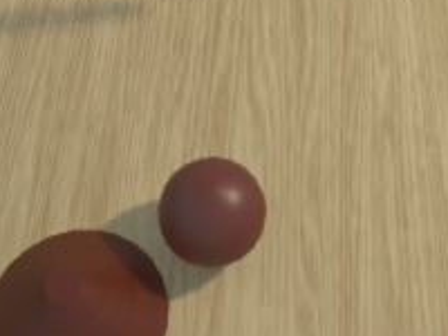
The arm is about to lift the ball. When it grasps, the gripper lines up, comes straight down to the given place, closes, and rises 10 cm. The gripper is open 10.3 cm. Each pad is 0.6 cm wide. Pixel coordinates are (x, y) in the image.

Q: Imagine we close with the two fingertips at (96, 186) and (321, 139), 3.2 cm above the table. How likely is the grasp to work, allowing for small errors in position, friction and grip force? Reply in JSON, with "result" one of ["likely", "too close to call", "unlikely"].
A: {"result": "unlikely"}
